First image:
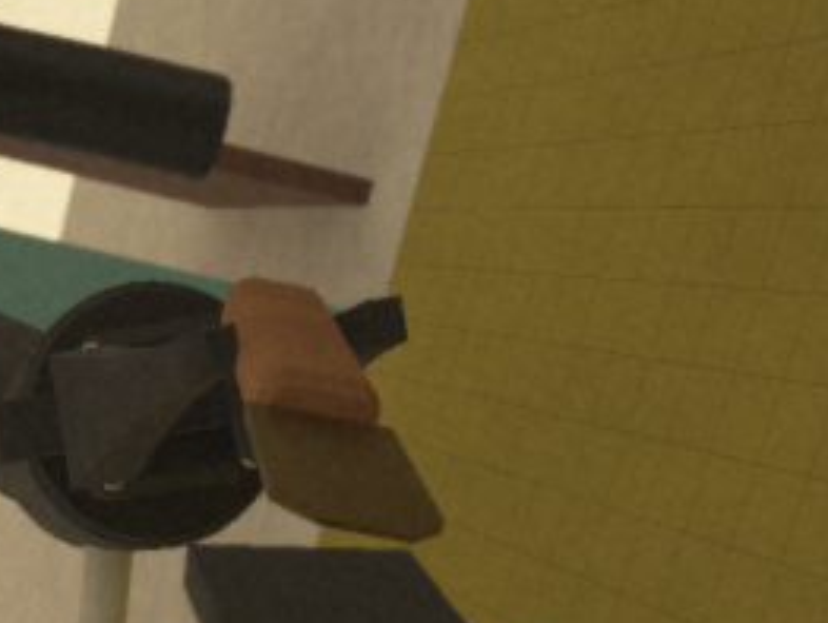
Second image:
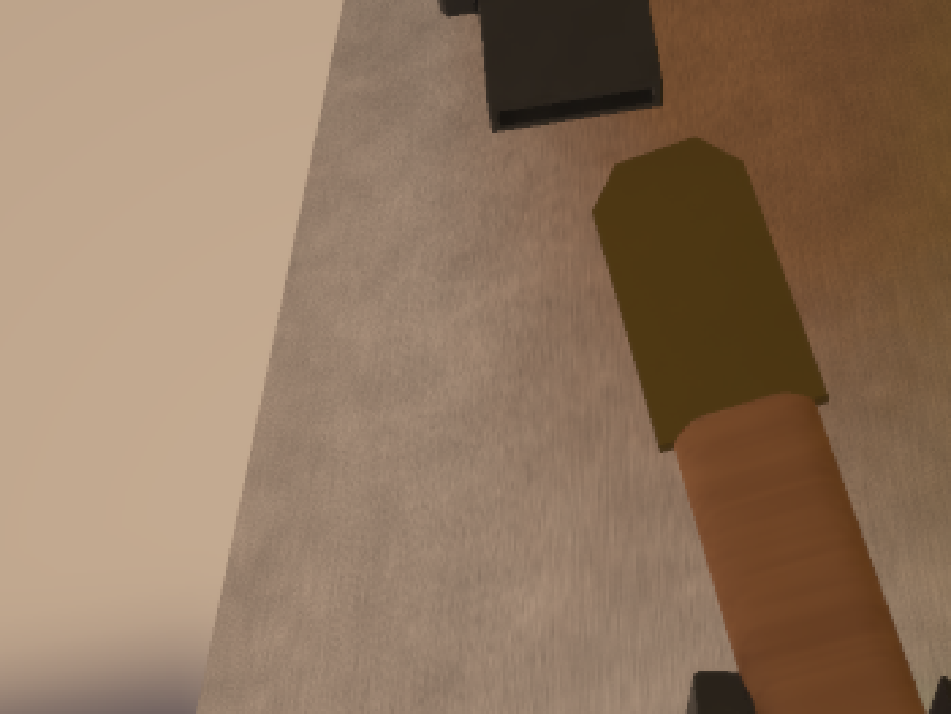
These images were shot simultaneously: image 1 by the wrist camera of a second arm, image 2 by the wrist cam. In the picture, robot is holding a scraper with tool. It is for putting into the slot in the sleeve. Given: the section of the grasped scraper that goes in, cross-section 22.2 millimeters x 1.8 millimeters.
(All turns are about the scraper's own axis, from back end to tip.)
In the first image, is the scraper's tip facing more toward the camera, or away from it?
Toward
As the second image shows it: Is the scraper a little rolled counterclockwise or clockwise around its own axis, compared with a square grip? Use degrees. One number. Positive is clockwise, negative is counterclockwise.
-19
